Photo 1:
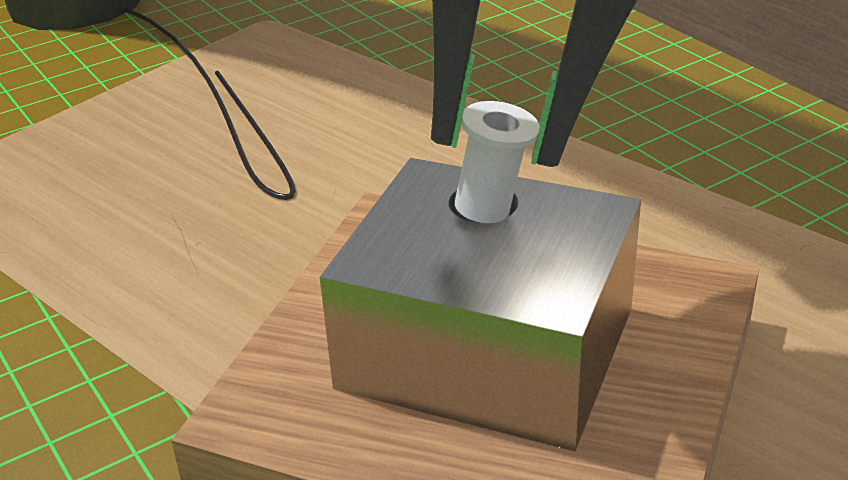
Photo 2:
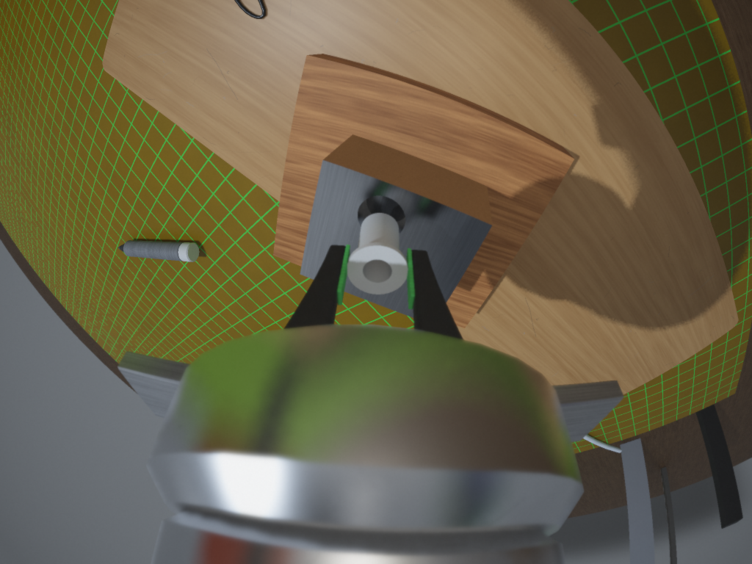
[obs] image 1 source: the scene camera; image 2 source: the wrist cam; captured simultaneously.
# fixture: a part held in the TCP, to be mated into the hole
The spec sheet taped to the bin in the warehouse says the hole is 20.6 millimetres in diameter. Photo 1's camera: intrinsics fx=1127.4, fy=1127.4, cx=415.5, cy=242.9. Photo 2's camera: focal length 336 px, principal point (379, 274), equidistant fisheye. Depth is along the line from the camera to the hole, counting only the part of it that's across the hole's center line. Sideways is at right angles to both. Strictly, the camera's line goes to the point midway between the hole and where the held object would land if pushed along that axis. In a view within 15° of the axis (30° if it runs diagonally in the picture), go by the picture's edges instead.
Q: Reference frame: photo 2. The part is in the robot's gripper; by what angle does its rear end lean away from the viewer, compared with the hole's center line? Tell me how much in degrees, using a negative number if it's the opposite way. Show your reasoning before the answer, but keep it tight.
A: Tip at (379, 229)
20 mm back along its center line: (378, 256)
If it were straight, that would be at (368, 256)
The difference has a component of 3.1 px toward the viewer
At about 2.13 px/mm, that's 3.1 / 2.13 = 1.5 mm
Its rear end leans asin(1.5 / 20) = 4° that way, so its tip points away from the viewer
Final answer: -4

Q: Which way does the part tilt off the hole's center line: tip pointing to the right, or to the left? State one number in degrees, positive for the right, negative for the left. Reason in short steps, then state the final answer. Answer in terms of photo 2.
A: Tip at (379, 229)
20 mm back along its center line: (378, 256)
If it were straight, that would be at (368, 256)
The difference has a component of 9.5 px to the right
At about 2.68 px/mm, that's 9.5 / 2.68 = 3.5 mm
Its rear end leans asin(3.5 / 20) = 10° that way, so its tip points to the left
Final answer: -10

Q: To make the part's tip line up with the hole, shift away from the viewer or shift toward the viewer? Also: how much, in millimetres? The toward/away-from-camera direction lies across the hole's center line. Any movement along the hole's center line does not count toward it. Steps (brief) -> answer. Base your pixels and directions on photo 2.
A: Photo 2: tip at (379, 229), hole at (381, 218)
Photo 1: tip at (482, 206), hole at (483, 202)
Let g be the gap along the axis, d the offset away from photo 2's camera, and s the offset to the right in photo 2
s ≈ 1.5 mm
In photo 2 it looks 4.7 mm out along the axis: 0.52 g + 0.86 d - 0.01 s = 4.7
In photo 1 it looks -1.2 mm out along the axis: 0.83 g - 0.51 d - 0.23 s = -1.2
Solving: g = 1.7 mm, d = 4.5 mm
Final answer: 4.5 mm toward

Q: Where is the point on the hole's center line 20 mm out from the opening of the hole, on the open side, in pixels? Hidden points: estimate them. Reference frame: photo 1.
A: (482, 143)

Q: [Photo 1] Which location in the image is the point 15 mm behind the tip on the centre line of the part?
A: (491, 163)

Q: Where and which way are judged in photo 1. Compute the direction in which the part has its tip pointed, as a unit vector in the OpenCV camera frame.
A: [-0.15, 0.79, 0.59]

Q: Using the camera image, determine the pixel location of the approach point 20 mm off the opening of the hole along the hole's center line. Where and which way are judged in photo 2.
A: (369, 243)

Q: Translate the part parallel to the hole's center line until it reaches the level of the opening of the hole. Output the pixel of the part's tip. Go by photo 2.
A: (380, 227)

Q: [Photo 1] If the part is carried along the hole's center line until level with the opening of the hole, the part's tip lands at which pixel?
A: (482, 211)
